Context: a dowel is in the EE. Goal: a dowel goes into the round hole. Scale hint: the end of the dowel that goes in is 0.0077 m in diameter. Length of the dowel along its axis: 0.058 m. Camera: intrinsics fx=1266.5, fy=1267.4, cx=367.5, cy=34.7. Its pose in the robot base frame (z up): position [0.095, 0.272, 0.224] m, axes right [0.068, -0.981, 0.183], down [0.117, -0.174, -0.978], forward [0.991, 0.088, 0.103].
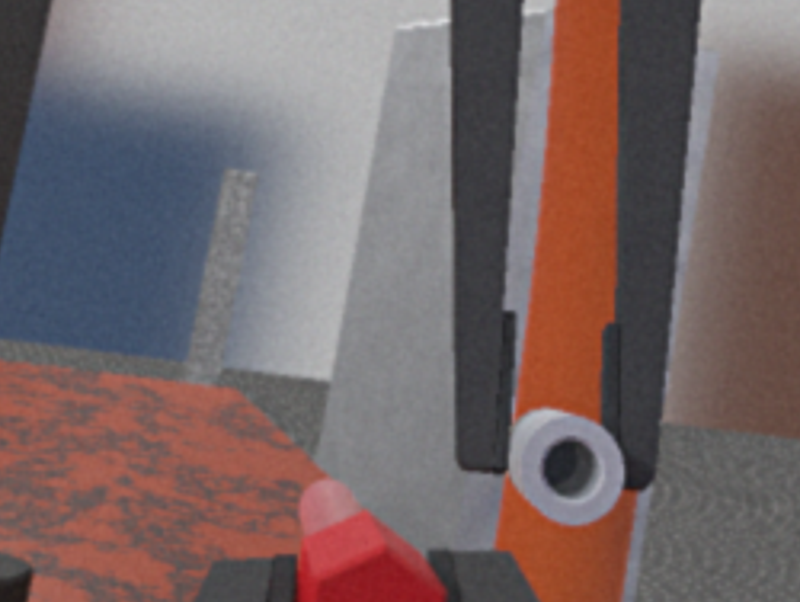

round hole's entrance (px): (572, 470)
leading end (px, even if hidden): (327, 508)
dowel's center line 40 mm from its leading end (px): (355, 578)
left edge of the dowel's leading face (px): (306, 508)
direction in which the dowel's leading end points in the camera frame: [-0.11, 0.18, 0.98]
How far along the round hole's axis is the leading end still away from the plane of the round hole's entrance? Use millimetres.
Can't tell exactly when looking along the axis: roughly 12 to 33 mm. A side view would help.
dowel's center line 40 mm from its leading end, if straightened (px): (309, 551)
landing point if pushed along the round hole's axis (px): (332, 494)
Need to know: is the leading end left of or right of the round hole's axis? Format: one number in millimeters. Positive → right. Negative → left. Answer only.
-35.5
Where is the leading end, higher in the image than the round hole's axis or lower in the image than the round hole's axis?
lower
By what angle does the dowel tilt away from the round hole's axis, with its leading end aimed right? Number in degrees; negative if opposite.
-7
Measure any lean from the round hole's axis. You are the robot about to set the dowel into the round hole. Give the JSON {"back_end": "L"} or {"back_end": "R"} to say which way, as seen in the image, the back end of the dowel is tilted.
{"back_end": "R"}
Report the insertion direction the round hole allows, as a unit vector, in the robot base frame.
[0.99, 0.03, -0.14]
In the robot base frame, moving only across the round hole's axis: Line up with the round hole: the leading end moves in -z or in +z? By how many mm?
+z, 9.9 mm
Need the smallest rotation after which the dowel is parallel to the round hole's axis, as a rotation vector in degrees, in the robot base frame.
[-1, 2, -7]
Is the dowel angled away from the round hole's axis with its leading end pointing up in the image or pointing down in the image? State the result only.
up
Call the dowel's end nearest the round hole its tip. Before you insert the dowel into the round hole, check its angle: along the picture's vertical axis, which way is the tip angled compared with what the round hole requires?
Up
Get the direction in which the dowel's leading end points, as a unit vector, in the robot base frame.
[0.98, 0.16, -0.10]
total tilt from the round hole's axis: 8°
